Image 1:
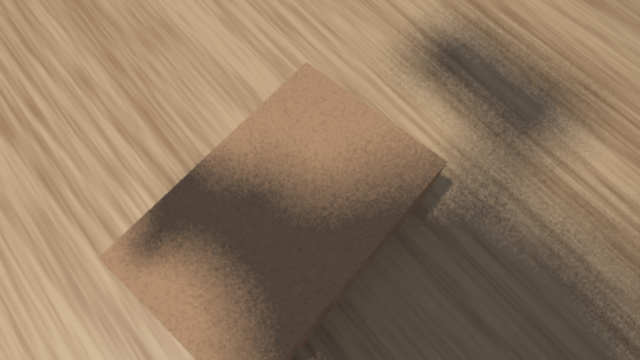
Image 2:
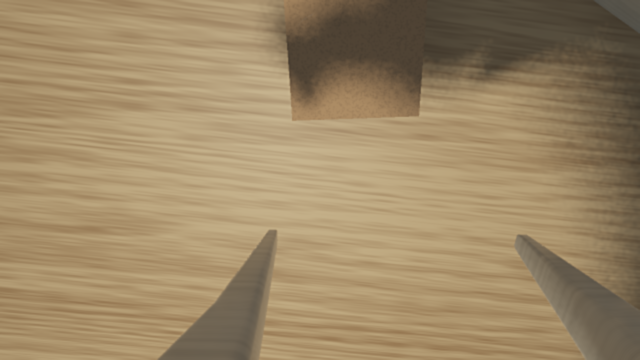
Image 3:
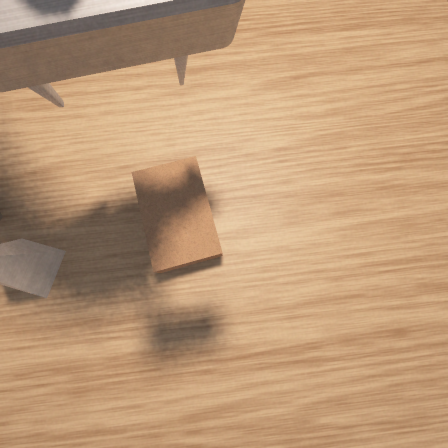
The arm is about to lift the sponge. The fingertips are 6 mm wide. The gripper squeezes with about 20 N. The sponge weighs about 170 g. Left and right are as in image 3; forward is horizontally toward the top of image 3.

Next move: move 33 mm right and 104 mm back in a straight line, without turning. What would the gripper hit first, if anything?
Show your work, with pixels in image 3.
Path of the gripper's tip: (122, 93) to (161, 234)
Height above the table: 121 mm to 121 mm
Nothing is in the way.
Answer: Nothing
